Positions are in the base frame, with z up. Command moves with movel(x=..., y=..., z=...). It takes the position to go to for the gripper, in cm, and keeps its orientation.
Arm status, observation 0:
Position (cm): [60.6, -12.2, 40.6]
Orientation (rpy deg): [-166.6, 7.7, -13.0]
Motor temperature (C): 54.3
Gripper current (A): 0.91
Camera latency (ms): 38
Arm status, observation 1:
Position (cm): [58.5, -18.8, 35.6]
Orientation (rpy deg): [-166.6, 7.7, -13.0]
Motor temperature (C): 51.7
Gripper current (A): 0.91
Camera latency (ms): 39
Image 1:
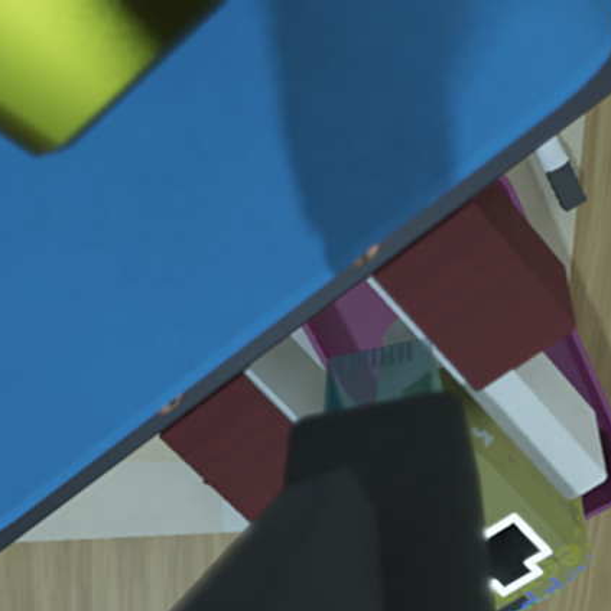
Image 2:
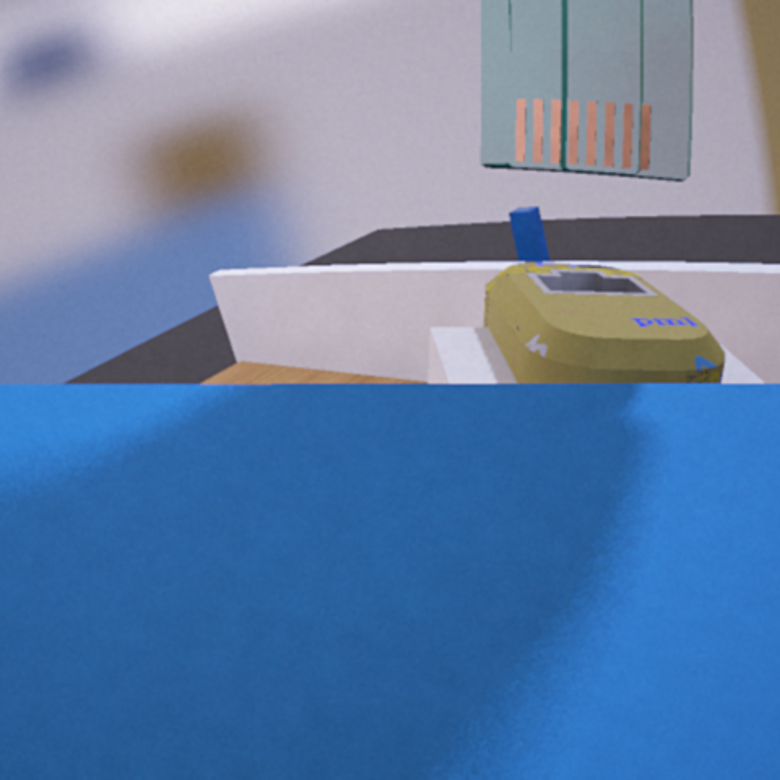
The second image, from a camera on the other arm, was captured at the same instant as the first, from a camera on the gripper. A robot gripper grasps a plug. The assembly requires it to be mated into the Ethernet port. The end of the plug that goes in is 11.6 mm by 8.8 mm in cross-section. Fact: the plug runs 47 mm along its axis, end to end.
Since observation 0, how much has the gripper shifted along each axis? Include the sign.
[-2.1, -6.6, -5.0]
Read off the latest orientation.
[-166.6, 7.7, -13.0]
